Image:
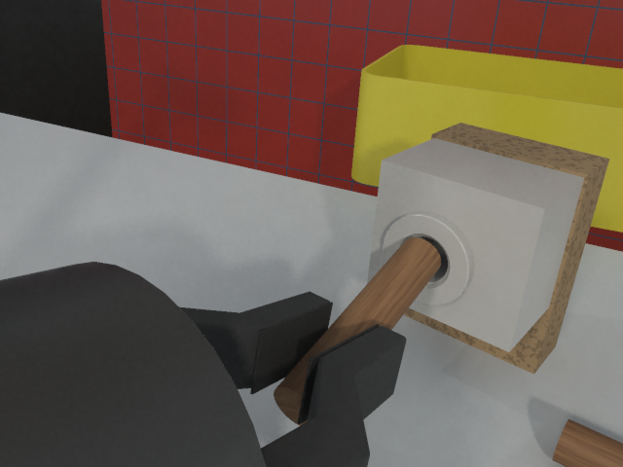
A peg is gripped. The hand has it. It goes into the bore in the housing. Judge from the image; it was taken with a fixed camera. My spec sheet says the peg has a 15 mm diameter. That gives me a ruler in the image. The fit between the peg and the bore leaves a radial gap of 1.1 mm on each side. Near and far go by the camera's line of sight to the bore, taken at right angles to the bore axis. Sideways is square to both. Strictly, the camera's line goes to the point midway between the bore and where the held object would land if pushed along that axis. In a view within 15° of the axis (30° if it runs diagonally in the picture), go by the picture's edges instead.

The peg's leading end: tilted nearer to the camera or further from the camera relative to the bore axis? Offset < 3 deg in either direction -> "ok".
Nearer

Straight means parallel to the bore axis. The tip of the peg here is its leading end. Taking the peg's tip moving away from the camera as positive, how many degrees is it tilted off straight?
-8°

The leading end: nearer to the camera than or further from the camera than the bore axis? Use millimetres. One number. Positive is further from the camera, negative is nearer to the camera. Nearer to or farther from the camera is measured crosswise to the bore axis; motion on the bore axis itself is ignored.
-2.8

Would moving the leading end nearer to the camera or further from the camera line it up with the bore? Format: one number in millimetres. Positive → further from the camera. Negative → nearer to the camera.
2.8

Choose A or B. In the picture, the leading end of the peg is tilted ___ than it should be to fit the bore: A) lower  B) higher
B

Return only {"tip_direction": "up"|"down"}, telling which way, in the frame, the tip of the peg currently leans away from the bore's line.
{"tip_direction": "up"}

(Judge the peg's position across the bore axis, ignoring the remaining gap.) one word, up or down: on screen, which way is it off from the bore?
up

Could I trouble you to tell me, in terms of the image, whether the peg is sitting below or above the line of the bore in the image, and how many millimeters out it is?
Above, 2.0 mm

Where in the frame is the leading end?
(421, 255)

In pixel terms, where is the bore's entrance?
(423, 261)

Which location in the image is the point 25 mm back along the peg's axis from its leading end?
(385, 299)

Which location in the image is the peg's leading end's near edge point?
(434, 247)

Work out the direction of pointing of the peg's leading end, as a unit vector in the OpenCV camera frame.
[0.57, -0.53, 0.62]

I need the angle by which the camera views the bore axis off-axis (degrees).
37

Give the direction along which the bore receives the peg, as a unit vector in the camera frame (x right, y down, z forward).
[0.63, -0.31, 0.71]

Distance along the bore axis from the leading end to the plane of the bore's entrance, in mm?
3.0 mm

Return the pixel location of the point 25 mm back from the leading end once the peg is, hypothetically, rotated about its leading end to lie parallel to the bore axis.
(381, 282)

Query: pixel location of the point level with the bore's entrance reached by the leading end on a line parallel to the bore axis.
(425, 252)
